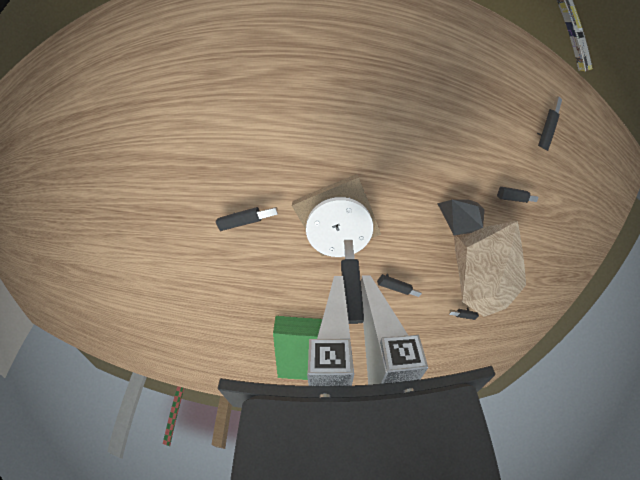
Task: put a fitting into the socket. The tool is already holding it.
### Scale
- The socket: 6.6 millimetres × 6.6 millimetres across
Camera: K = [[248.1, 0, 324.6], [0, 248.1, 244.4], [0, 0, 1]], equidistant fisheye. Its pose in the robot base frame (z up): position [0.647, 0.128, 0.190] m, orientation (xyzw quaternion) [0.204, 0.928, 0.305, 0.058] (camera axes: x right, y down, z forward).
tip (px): [347, 241]
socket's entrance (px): [337, 227]
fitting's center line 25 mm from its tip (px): [350, 273]
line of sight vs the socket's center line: 33°
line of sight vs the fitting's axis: 57°
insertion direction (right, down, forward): [-0.02, -0.59, 0.81]
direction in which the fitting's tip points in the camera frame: [-0.02, -0.84, 0.54]
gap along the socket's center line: 30.5 mm
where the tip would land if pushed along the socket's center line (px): [344, 219]
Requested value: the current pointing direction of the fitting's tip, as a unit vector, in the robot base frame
[-0.14, -0.33, -0.93]
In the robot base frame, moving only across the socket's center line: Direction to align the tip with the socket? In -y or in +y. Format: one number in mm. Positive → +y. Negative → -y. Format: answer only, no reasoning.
+4.9
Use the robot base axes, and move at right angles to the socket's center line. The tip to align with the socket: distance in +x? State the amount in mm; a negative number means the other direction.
+8.4
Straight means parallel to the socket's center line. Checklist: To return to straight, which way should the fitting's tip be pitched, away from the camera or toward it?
The tip should be pitched 21° away from the camera.
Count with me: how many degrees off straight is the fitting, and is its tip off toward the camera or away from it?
21 degrees, toward the camera.
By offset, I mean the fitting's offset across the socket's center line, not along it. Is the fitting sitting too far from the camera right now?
No
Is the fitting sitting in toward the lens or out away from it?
in
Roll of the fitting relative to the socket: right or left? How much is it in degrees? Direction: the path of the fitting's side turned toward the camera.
Can't tell exactly from this view: probably between 13° right and 51° right. I'd look again from closer, or from another side.
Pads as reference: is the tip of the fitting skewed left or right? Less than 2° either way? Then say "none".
none
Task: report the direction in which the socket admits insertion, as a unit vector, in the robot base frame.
[0.00, 0.00, -1.00]
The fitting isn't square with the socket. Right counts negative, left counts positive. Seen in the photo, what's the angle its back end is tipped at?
2°
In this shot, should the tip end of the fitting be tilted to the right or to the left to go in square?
It should be tilted to the left.
